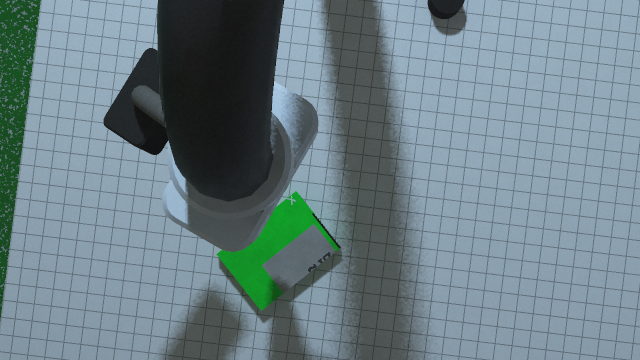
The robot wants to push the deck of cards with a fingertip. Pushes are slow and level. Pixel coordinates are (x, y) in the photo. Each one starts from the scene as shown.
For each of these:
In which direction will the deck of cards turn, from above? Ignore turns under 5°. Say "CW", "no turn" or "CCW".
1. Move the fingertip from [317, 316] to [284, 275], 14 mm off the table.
CW
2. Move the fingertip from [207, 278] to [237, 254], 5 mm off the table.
CW
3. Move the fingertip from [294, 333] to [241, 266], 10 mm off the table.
CW
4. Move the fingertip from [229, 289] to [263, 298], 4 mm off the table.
CCW
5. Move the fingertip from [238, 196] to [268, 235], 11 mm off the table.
no turn
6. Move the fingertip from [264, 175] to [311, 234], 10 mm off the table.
CW
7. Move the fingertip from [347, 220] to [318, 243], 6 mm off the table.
CW
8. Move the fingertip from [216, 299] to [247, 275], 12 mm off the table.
no turn
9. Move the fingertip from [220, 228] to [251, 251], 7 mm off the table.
CCW
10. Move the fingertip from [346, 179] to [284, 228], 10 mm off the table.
CCW
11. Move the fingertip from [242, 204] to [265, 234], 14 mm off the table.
no turn
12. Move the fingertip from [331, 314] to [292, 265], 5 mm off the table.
no turn
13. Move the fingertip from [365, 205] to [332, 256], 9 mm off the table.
CW
